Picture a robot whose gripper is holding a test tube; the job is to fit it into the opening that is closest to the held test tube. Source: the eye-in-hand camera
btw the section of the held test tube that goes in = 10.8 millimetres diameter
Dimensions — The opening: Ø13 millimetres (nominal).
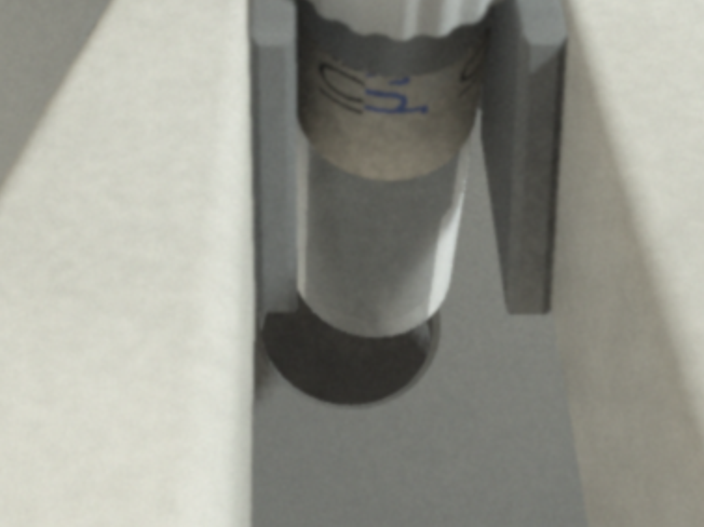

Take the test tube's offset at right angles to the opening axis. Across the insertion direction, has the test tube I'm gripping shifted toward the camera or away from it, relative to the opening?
It has shifted toward the camera.
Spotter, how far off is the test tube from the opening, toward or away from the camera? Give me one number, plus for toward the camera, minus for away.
+3.1 mm
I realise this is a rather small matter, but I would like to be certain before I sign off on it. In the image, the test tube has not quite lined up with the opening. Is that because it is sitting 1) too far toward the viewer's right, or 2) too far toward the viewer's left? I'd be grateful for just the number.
1
